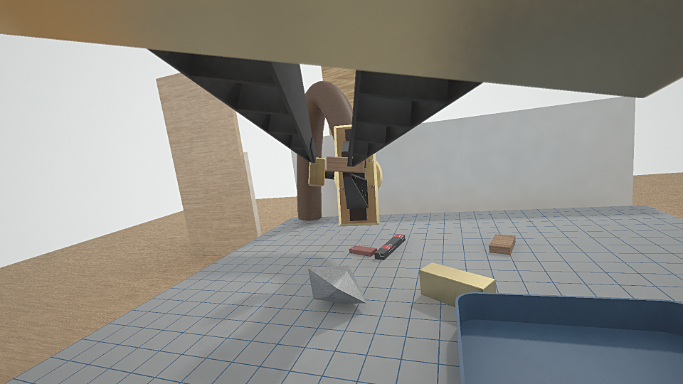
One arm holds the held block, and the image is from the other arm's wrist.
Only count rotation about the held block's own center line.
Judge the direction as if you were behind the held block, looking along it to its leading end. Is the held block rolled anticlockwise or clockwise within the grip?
Anticlockwise
